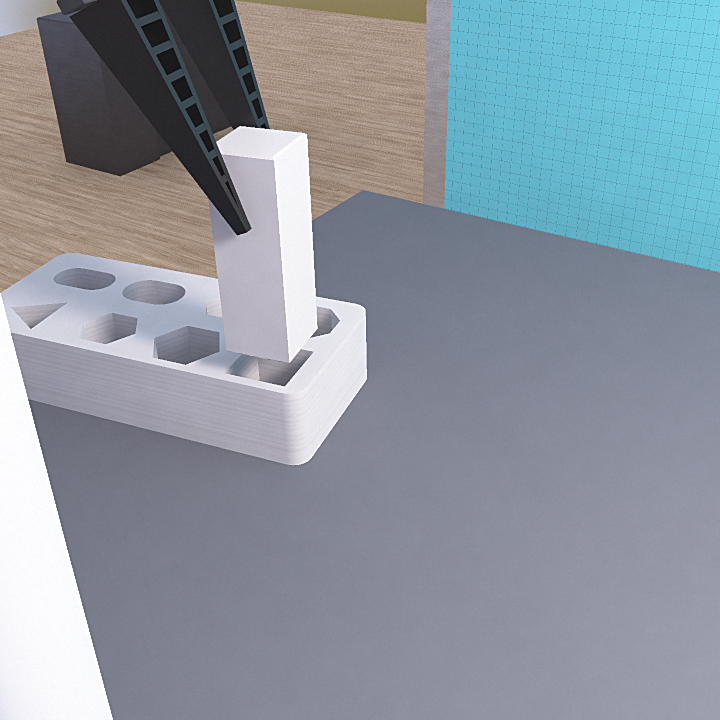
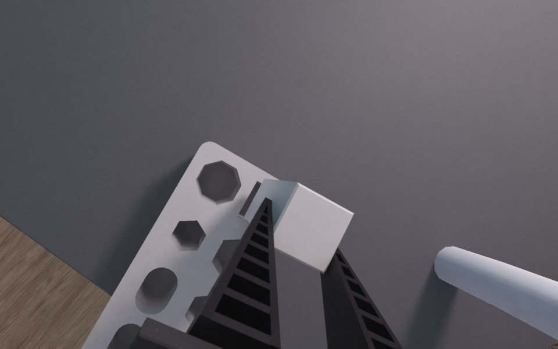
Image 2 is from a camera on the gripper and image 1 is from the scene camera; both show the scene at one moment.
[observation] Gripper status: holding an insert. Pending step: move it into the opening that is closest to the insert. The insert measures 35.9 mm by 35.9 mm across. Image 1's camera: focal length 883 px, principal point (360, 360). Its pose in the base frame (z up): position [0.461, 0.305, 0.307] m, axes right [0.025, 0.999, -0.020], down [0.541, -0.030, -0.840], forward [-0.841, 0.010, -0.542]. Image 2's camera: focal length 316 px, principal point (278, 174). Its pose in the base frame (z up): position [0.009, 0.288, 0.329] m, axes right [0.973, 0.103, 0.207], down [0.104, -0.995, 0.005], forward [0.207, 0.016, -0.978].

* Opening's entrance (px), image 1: (269, 362)
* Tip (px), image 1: (272, 341)
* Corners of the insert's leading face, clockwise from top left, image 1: (258, 321), (314, 331), (288, 363), (229, 351)
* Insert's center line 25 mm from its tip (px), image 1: (269, 299)
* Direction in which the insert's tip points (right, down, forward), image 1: [0.02, 0.84, 0.54]
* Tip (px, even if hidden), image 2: (272, 206)
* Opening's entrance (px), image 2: (264, 208)
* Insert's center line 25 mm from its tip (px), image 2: (278, 210)
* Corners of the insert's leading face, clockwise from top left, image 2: (264, 180), (298, 198), (280, 233), (245, 215)
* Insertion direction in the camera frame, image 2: [-0.21, -0.01, 0.98]
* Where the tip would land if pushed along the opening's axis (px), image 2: (269, 205)
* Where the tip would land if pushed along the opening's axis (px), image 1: (275, 365)
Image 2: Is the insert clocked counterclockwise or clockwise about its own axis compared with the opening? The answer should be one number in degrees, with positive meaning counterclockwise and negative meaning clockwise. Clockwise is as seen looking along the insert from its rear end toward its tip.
1
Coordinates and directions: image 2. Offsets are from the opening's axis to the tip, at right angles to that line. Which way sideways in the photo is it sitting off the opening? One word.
right
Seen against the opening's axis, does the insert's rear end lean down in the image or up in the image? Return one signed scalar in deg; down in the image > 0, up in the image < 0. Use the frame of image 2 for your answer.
0
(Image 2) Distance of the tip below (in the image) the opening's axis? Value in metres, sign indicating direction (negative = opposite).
-0.0027
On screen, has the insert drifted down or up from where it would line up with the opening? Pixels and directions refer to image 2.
Up
